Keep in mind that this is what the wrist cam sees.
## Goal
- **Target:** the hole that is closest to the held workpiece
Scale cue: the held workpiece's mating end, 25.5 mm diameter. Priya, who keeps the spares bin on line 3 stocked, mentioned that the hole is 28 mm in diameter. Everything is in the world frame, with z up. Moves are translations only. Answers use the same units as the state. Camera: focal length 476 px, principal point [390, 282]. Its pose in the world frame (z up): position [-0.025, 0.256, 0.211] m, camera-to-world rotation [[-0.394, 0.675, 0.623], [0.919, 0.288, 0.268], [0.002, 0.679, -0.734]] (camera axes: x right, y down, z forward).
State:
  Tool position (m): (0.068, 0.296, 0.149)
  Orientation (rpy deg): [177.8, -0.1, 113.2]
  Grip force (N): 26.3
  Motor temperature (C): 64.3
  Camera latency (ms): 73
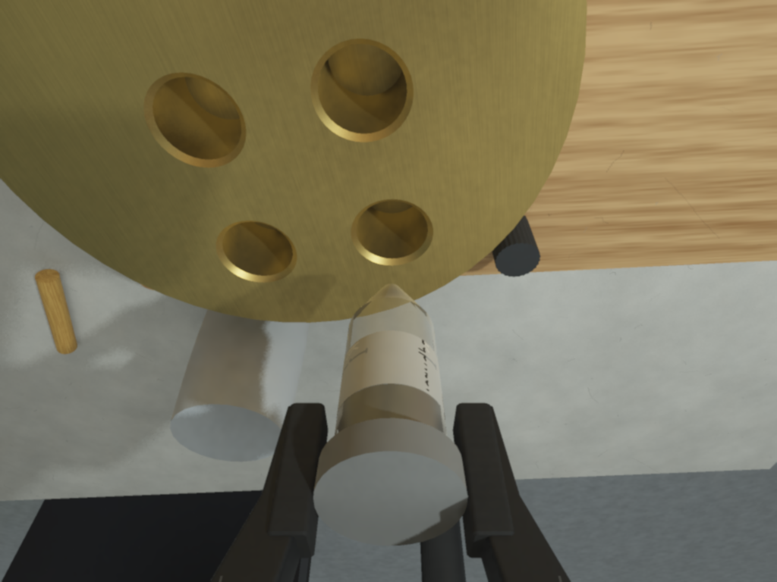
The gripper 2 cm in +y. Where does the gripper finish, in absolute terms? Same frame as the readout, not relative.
(0.068, 0.316, 0.149)
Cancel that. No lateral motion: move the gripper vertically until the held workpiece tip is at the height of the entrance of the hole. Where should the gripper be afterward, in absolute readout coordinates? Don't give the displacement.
(0.068, 0.296, 0.117)
